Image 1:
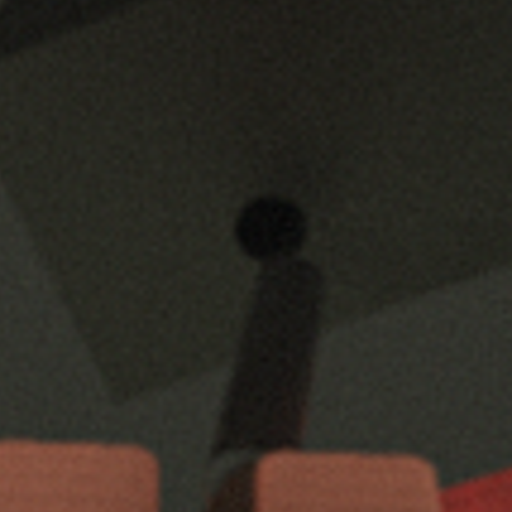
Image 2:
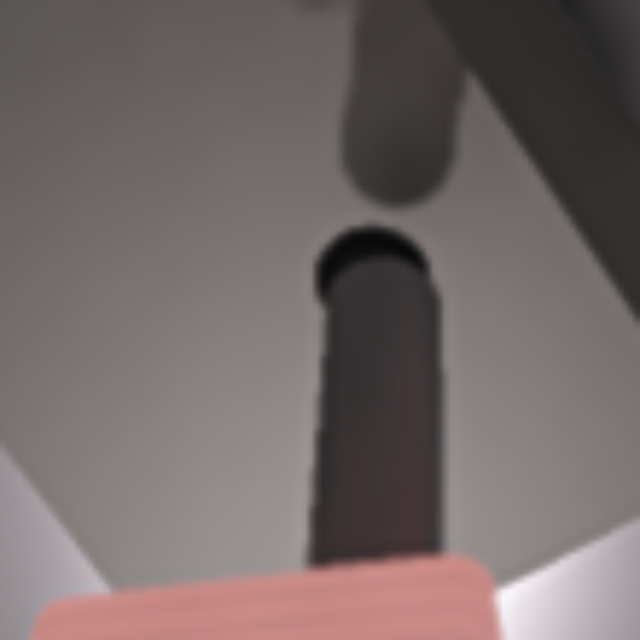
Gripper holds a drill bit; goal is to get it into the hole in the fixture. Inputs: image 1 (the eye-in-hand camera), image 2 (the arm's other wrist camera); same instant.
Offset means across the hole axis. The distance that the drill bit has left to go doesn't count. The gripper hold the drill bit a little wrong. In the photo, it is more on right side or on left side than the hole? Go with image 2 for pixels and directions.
Right side
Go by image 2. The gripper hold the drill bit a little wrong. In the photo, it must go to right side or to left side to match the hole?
Left side
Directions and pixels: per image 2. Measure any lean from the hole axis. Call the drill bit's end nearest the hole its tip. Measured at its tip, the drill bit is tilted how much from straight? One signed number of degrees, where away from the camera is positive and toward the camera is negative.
-6°
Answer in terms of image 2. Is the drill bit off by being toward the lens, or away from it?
Toward the lens, 2 mm.
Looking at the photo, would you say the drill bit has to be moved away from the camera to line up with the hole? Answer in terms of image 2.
Yes
